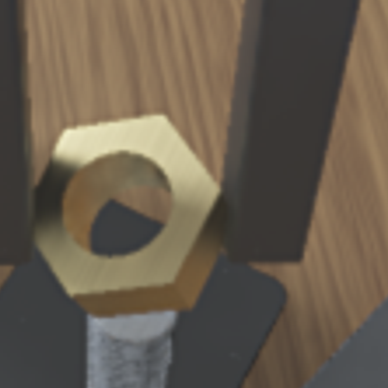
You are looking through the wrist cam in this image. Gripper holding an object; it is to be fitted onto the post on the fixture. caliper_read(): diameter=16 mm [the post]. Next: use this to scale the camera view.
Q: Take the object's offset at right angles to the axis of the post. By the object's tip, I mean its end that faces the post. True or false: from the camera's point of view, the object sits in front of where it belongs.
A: False

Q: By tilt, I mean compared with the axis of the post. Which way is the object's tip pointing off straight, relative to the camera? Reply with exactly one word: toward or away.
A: away

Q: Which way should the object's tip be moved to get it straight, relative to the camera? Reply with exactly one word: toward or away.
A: toward

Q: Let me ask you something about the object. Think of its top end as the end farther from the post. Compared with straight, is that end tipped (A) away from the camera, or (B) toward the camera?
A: B

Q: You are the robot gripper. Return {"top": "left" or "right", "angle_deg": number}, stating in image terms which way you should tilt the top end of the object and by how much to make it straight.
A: {"top": "right", "angle_deg": 16}

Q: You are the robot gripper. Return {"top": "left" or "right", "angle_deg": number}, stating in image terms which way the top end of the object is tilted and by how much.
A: {"top": "left", "angle_deg": 16}

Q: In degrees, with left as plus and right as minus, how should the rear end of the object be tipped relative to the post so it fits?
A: -16°
